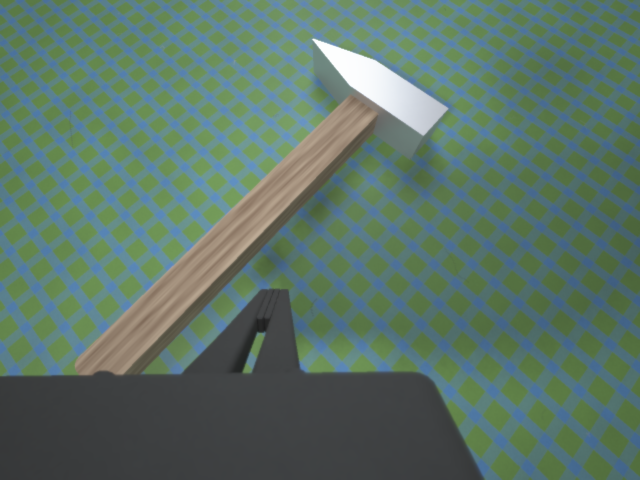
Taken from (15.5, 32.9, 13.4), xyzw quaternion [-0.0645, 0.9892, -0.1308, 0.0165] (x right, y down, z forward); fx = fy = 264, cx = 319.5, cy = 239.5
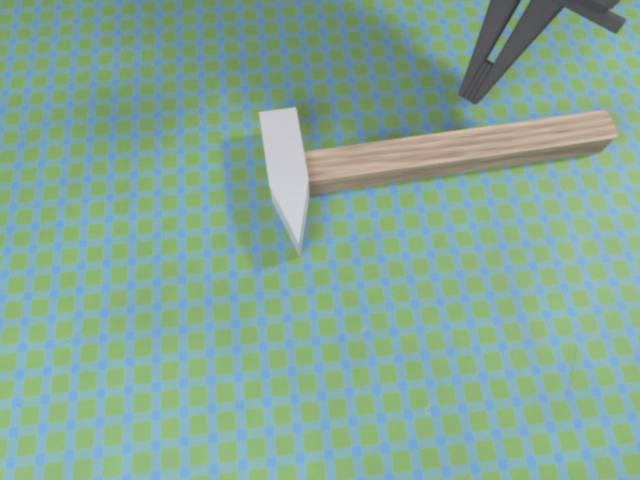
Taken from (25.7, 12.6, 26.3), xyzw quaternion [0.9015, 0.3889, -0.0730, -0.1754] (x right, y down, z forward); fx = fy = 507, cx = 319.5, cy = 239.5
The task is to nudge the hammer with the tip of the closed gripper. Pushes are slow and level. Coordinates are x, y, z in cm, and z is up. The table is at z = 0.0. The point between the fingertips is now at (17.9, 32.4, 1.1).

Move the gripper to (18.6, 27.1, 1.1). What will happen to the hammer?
It slides, and turns clockwise by about 15° (seen from above).
